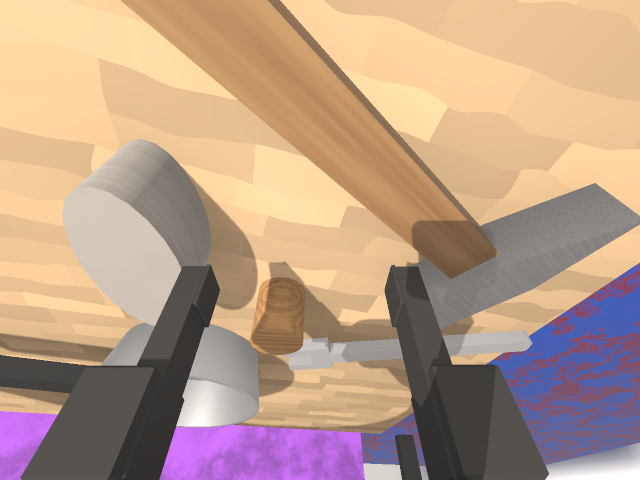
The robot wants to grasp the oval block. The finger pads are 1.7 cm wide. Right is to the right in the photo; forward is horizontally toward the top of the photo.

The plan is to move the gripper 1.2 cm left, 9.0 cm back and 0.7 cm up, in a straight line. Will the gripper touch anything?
No.
